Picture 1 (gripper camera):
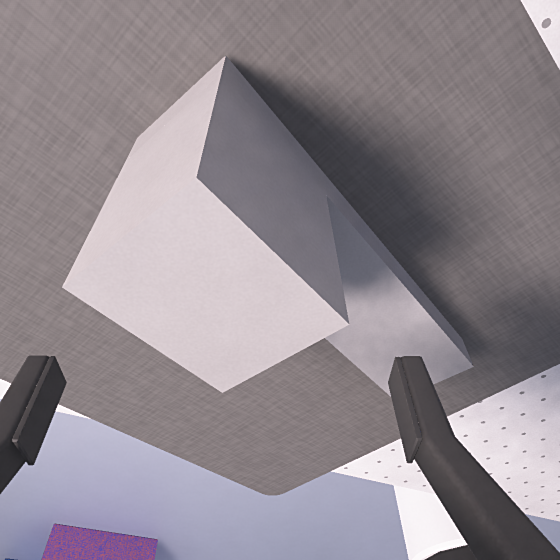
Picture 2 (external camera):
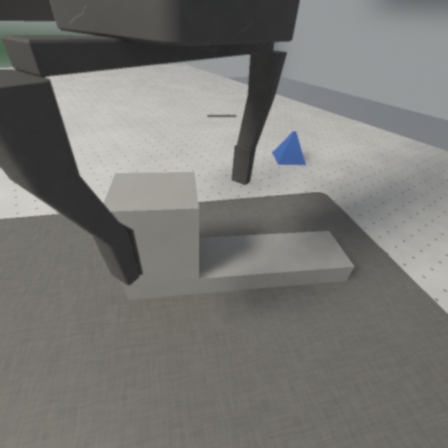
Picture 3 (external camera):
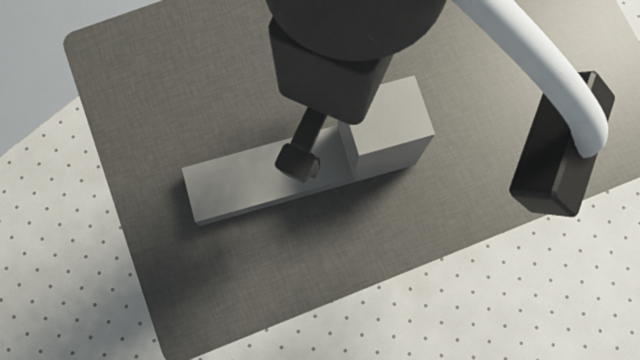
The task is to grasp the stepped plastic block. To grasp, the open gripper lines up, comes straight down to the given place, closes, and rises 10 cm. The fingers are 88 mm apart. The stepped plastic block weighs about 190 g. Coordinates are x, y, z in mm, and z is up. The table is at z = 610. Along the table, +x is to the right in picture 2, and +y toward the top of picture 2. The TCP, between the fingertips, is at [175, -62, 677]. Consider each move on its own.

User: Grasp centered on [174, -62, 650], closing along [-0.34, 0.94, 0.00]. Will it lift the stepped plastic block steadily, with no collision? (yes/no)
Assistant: yes

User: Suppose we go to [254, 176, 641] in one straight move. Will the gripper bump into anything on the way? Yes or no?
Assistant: Yes
